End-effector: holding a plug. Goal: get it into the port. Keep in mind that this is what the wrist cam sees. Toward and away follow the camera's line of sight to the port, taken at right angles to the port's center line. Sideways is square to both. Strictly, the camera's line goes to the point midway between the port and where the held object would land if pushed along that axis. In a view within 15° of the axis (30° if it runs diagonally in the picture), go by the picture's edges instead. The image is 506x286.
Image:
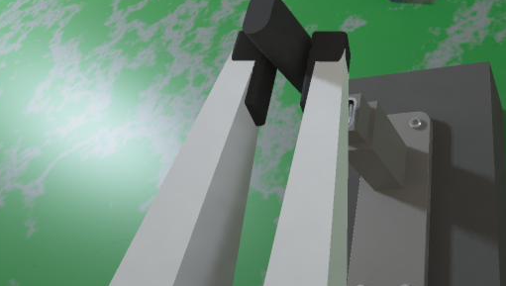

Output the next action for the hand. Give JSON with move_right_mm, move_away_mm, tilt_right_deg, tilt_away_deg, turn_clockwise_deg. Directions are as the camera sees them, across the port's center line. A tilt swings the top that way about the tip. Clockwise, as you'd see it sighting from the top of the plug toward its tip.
{"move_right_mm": 0.8, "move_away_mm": 0.8, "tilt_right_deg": 2, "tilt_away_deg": -1, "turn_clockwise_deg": 3}
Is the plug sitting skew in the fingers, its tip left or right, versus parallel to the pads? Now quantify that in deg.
right, 19 deg
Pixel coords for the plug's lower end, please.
x=345, y=112
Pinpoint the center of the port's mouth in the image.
x=348, y=112
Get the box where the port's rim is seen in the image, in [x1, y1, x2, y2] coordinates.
[342, 99, 354, 125]
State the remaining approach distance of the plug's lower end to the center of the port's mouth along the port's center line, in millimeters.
1.8 mm
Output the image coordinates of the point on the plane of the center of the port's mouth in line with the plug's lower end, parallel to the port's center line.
x=347, y=115
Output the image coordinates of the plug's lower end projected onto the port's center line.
x=345, y=109
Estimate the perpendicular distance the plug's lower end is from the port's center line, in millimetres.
1.1 mm
